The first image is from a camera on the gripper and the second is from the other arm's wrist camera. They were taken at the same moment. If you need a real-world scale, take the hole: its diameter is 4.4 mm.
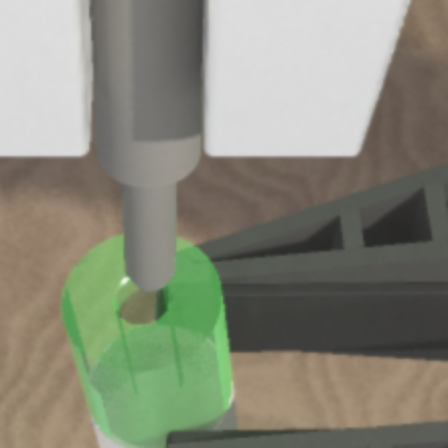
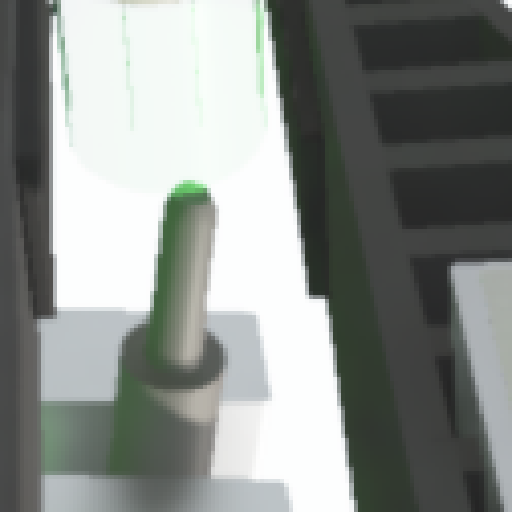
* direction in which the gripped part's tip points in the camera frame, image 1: [0.00, 0.70, 0.71]

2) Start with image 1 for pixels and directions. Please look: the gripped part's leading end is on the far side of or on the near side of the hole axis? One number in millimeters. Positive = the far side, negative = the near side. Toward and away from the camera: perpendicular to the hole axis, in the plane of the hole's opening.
-1.4

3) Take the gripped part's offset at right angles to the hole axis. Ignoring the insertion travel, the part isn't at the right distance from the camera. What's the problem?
It's too close to the camera.
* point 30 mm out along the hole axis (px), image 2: (191, 437)

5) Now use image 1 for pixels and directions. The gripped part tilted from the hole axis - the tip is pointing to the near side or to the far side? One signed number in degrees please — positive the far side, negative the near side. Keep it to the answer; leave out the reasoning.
-8
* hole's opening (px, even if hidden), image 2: (166, 123)
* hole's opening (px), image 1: (141, 299)
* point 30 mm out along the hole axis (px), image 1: (92, 56)
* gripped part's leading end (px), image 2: (192, 193)
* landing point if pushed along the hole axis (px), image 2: (188, 134)
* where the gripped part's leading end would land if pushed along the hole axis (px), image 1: (156, 312)
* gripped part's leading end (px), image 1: (150, 278)
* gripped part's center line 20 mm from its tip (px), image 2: (164, 423)
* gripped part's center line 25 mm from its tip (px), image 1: (147, 25)
